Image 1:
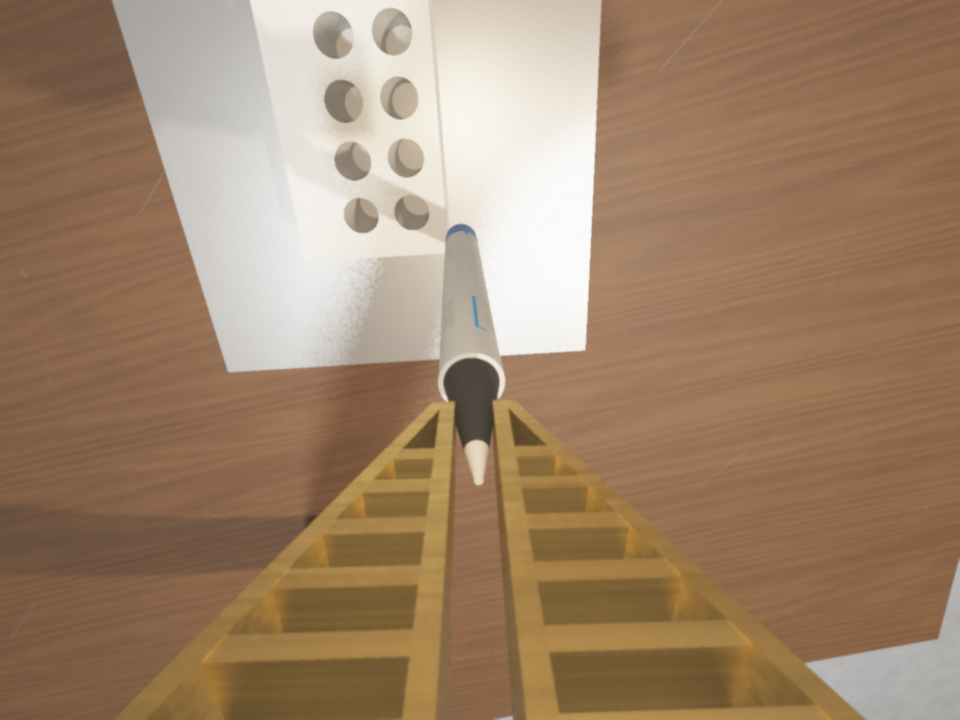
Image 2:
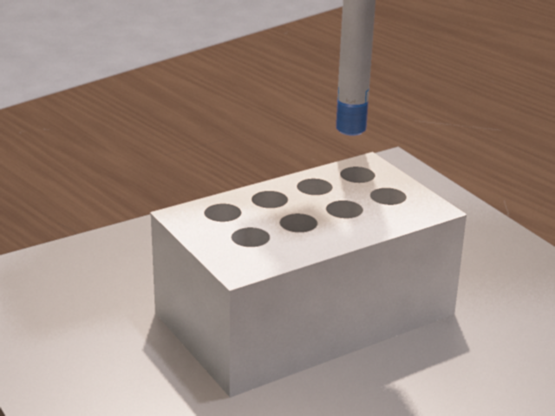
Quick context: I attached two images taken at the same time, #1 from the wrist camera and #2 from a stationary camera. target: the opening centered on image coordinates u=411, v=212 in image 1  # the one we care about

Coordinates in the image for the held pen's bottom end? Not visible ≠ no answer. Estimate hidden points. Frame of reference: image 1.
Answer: [461, 239]

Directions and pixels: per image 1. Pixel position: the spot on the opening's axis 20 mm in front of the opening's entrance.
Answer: [405, 224]

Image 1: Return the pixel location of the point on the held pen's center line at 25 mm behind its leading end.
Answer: [462, 260]

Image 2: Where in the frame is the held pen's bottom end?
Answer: [350, 130]

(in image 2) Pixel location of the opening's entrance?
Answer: [357, 174]

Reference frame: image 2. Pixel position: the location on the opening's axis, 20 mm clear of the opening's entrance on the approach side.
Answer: [361, 117]

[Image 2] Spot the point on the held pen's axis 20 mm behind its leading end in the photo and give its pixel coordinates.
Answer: [354, 73]

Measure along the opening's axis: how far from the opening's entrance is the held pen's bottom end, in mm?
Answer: 7.4 mm

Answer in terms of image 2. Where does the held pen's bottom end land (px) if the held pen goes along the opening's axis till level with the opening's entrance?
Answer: [349, 150]

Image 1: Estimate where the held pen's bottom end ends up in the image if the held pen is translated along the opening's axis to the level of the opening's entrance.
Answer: [461, 234]

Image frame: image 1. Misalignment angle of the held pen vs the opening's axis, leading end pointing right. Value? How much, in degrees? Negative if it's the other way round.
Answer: -1

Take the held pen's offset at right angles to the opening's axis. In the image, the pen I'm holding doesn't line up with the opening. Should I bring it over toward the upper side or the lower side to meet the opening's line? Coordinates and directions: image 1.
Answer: upper

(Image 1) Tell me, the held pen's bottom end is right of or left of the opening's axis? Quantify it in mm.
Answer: 15.8 mm right

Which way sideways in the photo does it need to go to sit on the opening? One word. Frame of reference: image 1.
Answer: left

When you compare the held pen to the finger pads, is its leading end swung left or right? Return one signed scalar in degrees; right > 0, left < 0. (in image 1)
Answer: -2

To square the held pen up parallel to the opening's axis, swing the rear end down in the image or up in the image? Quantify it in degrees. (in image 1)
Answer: 1° up
